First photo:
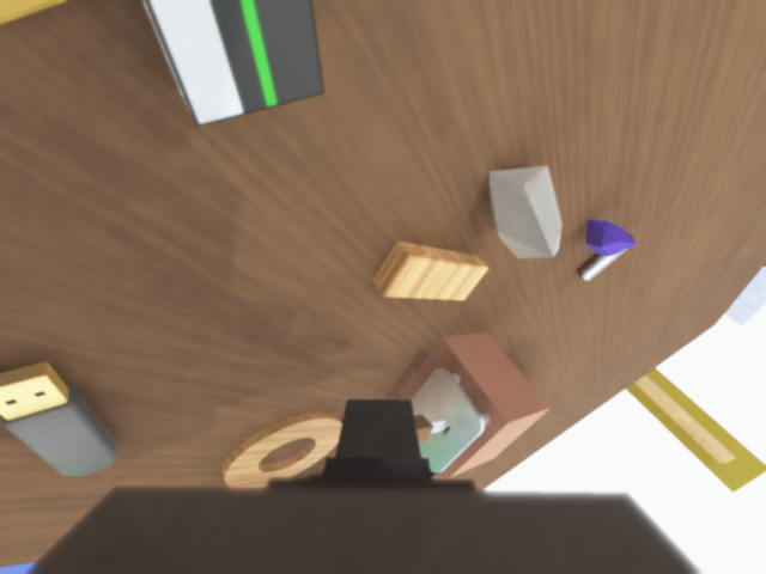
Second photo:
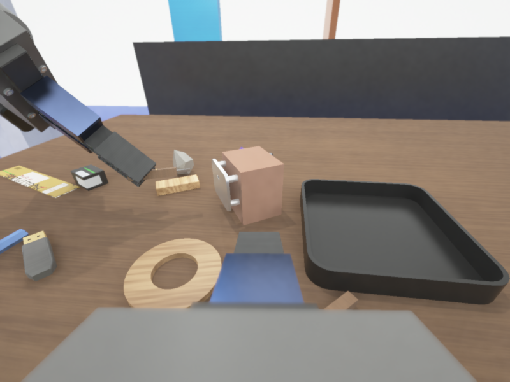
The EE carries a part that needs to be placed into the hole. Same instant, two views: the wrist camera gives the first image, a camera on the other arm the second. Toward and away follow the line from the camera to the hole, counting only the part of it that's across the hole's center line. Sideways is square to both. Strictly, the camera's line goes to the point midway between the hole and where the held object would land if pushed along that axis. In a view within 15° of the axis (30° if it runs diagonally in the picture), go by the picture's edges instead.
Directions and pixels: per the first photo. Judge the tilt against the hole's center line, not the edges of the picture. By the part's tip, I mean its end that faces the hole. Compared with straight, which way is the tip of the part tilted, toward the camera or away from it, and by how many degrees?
Away from the camera, 9°

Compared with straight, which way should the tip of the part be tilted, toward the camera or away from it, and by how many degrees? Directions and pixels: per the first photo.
Toward the camera, 9°

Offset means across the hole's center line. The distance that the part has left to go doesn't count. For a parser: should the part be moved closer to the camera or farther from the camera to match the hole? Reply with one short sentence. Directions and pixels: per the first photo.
It should be moved farther from the camera.

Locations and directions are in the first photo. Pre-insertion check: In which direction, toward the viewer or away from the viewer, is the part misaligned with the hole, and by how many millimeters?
Toward the viewer, 17 mm

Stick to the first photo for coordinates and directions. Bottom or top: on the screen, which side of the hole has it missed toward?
top

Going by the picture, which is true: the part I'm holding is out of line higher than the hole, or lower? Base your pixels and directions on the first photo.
higher

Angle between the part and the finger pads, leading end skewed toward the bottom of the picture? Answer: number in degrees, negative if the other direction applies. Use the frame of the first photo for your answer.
14

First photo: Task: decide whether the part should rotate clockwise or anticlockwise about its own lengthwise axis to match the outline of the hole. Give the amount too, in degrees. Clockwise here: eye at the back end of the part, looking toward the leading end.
Can't tell exactly from this view: somewhere between 37° clockwise and 4° clockwise. A closer look or another angle would help.

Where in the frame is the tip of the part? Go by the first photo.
[441, 424]

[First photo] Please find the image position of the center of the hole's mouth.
[445, 429]

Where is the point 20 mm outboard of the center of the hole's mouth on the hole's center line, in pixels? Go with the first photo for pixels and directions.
[413, 440]

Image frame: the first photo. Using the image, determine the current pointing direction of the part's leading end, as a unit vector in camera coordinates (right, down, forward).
[0.70, 0.13, 0.70]

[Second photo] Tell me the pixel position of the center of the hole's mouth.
[218, 177]

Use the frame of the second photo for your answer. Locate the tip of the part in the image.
[189, 169]

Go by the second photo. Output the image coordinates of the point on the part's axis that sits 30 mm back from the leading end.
[151, 174]

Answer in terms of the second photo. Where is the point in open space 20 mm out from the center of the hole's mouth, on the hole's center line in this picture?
[193, 182]

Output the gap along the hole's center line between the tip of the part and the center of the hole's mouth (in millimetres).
19 mm

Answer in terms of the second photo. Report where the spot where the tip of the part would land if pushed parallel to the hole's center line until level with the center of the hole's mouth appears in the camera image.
[212, 165]

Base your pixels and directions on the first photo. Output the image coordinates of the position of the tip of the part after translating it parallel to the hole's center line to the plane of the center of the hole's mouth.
[472, 414]
